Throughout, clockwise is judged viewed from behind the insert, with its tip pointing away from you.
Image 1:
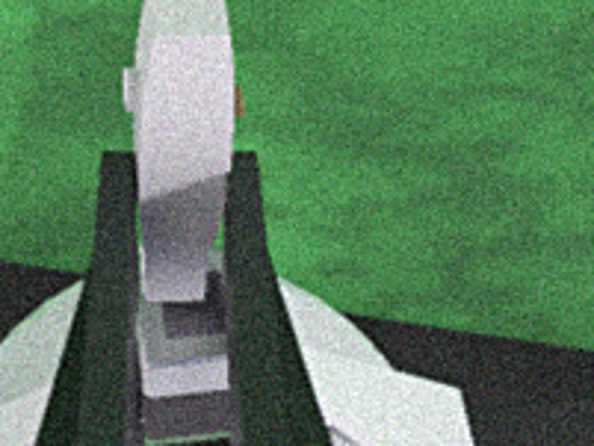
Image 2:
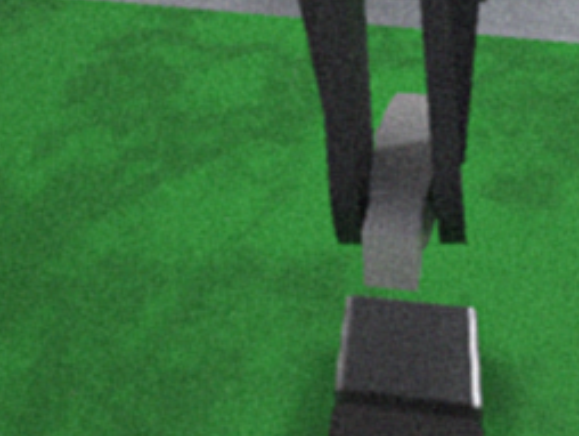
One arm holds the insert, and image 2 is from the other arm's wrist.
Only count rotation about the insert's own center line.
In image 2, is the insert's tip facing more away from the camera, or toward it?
Toward

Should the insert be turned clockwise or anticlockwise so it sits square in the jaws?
Clockwise
